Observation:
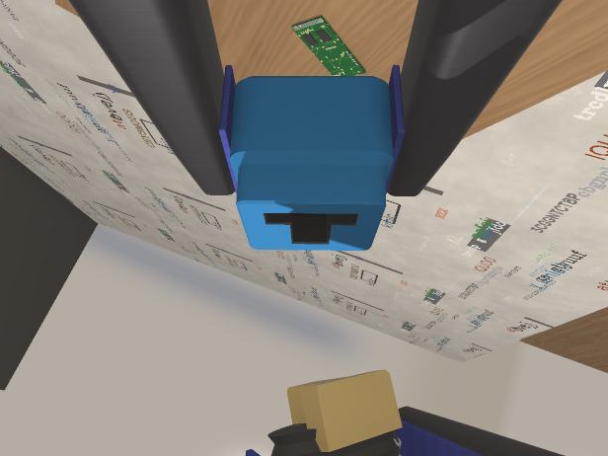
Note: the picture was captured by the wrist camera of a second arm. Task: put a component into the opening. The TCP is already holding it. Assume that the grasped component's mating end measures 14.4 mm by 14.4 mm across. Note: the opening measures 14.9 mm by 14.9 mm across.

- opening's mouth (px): [310, 229]
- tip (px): [325, 380]
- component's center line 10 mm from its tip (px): [339, 447]
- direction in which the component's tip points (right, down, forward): [-0.19, -0.94, 0.28]
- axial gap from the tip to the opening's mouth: 25.4 mm
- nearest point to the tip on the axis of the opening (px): [309, 380]
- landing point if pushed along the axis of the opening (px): [325, 231]
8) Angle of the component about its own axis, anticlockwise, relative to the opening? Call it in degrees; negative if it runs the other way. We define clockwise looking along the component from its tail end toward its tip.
-35
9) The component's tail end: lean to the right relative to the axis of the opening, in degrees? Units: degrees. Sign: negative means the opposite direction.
12
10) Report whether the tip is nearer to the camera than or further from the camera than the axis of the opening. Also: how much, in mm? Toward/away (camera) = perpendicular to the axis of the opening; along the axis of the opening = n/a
further, 0.9 mm
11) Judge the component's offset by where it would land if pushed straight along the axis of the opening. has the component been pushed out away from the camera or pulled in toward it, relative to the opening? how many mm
pushed out away from the camera, 0.9 mm
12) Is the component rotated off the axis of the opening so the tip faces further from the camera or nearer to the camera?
nearer
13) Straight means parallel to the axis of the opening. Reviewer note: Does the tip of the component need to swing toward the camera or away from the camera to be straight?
The tip needs to swing 6° away from the camera.
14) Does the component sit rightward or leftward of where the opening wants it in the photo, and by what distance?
Rightward, 2.6 mm
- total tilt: 13°
